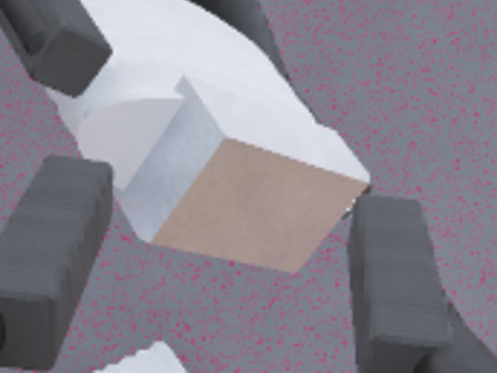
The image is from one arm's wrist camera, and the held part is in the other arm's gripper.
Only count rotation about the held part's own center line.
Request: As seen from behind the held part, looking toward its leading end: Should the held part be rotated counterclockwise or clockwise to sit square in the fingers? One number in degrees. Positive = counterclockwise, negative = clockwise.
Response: 7
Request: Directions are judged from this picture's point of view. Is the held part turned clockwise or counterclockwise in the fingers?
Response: counterclockwise
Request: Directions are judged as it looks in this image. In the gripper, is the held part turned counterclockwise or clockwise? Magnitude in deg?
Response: counterclockwise, 7°
